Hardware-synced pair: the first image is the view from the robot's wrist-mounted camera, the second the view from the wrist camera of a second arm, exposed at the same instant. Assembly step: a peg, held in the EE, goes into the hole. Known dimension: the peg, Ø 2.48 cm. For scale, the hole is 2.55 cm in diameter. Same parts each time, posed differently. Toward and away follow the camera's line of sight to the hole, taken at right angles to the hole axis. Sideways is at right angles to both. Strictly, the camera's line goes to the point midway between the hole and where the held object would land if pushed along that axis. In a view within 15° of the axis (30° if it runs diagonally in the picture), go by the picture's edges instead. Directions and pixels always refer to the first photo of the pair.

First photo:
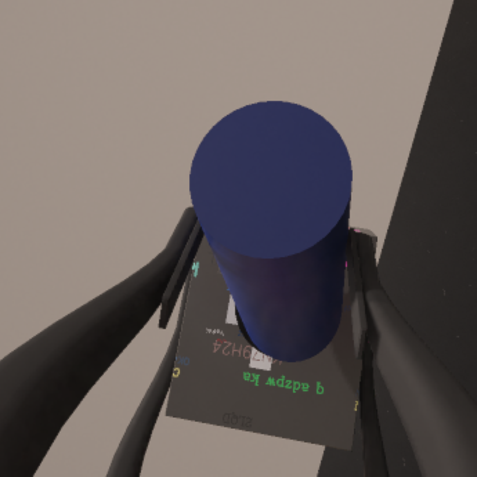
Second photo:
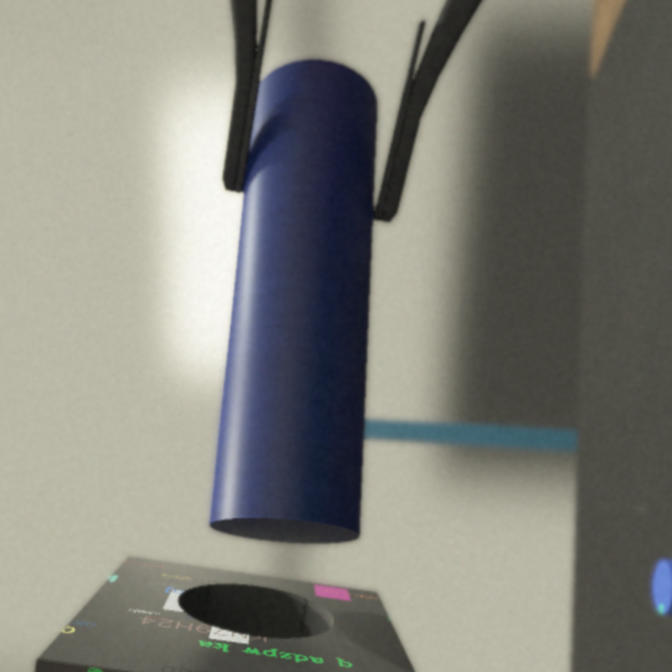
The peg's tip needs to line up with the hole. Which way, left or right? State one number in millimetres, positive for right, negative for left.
-3.1
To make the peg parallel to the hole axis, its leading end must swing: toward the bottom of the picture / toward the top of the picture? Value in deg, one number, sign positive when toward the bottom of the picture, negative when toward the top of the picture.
-21
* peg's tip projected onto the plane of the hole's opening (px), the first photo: (294,297)

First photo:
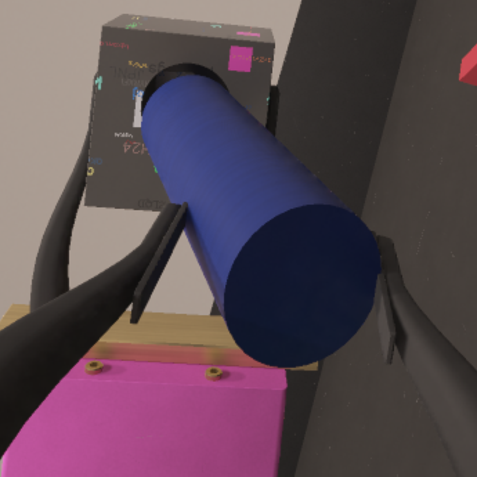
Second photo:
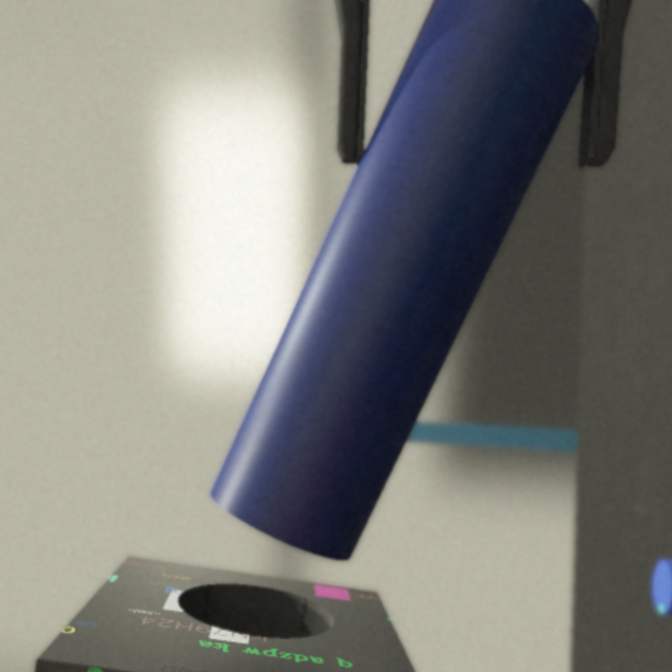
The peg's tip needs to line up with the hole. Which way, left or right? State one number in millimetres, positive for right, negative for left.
-2.0
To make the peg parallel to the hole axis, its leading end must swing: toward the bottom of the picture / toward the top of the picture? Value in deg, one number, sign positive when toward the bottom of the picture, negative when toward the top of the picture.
3
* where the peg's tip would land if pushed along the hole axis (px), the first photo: (193,108)

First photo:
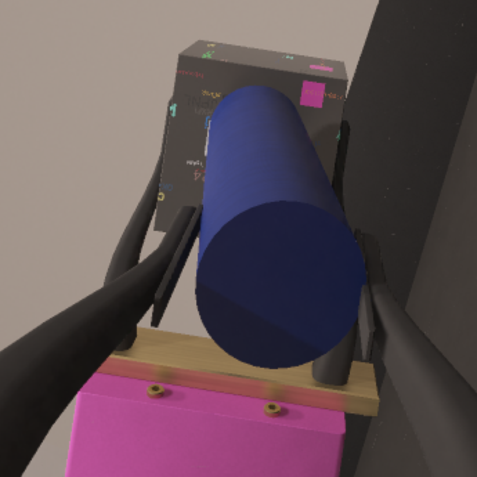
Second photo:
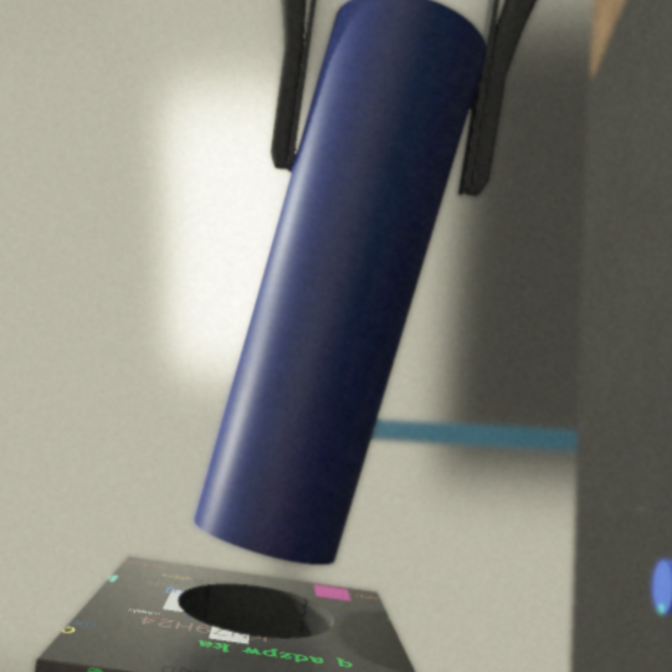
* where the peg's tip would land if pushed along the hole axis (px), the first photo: (259,121)

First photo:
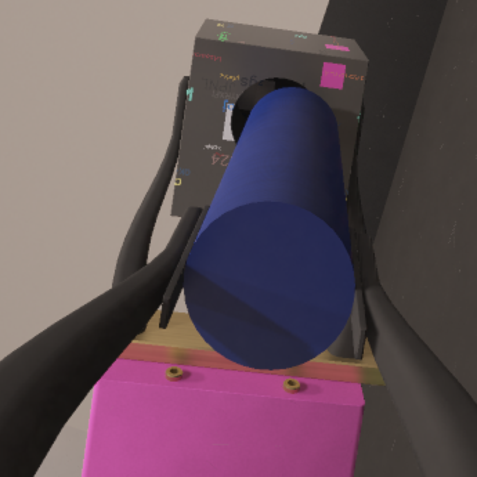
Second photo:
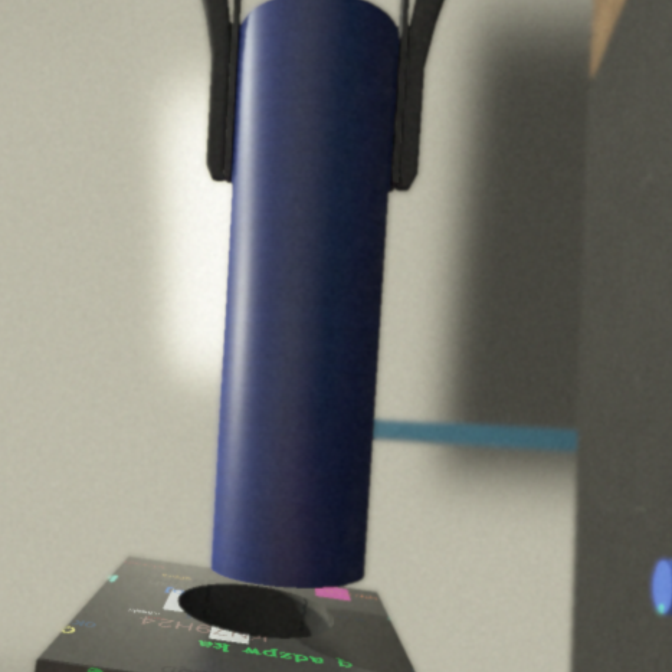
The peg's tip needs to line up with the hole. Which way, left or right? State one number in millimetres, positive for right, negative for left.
-4.0
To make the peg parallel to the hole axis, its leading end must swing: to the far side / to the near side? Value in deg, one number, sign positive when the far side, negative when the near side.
-4
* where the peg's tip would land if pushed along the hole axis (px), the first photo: (291,124)

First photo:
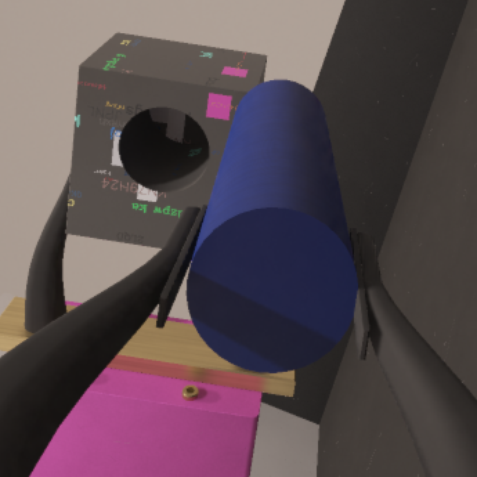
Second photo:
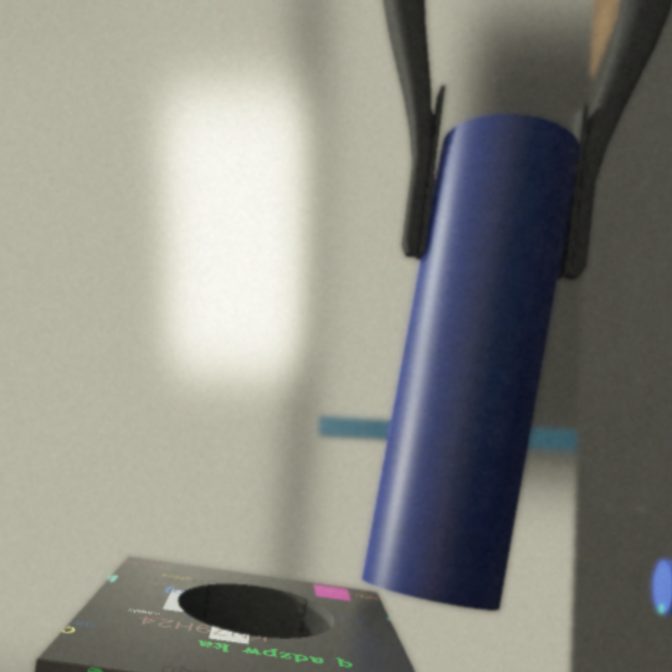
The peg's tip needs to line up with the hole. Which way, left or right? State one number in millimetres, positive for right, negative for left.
-26.9
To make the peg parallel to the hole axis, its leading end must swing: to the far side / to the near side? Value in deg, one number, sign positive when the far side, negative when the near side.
-8
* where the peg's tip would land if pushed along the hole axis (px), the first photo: (280,120)
